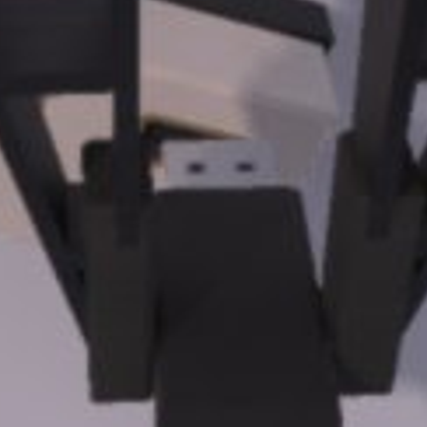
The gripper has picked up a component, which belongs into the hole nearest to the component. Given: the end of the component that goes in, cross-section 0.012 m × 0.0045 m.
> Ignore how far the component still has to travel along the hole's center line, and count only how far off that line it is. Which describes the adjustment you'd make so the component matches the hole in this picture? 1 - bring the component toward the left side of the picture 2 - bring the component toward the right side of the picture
1

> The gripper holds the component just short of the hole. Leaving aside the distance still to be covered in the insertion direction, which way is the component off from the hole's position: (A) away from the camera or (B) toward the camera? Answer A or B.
B

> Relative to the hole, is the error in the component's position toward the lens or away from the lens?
Toward the lens

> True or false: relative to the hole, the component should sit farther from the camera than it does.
True

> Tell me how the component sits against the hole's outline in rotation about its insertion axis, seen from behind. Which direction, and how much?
Counterclockwise, 19.5 degrees

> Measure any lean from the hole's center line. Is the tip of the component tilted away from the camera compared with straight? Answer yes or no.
yes

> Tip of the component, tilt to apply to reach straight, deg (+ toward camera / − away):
3.0°

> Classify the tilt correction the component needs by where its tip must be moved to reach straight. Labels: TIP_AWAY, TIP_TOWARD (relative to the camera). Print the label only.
TIP_TOWARD
